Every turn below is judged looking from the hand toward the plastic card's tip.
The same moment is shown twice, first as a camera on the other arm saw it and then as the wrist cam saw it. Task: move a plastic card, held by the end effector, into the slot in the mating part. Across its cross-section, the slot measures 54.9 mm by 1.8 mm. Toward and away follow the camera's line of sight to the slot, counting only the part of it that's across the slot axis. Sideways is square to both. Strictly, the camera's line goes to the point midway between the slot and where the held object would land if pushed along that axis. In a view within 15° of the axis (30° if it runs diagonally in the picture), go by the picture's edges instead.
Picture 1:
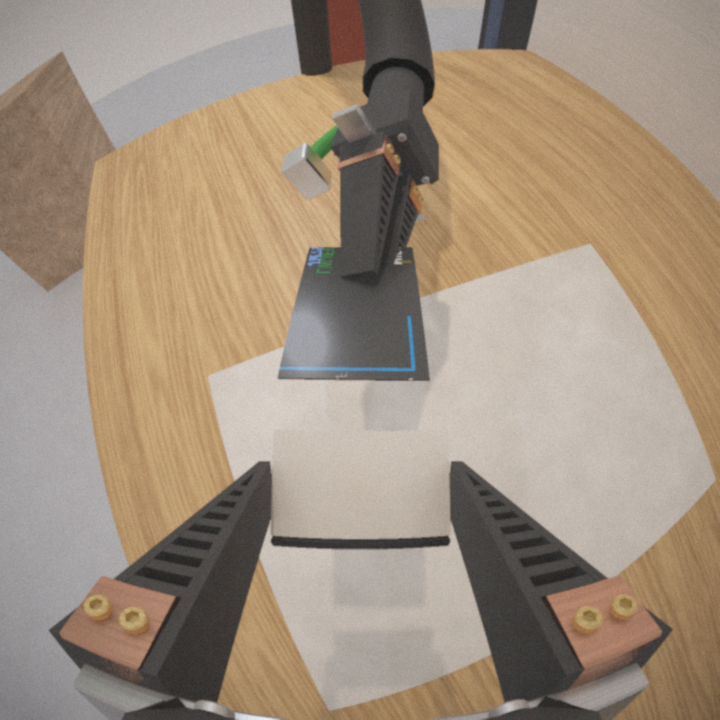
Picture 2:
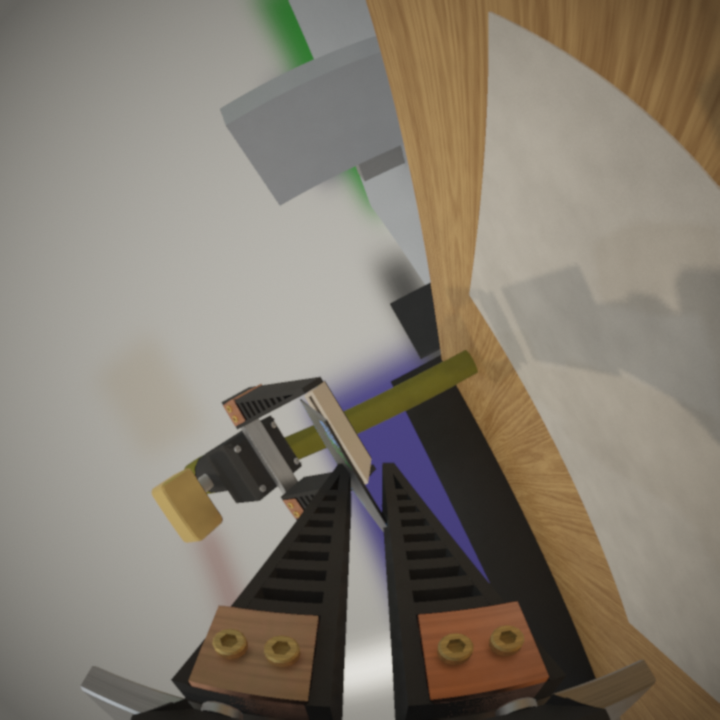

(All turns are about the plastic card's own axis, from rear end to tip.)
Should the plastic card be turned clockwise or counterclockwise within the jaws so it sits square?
Clockwise
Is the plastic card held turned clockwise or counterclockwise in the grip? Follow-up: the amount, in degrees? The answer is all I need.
Counterclockwise, 28°
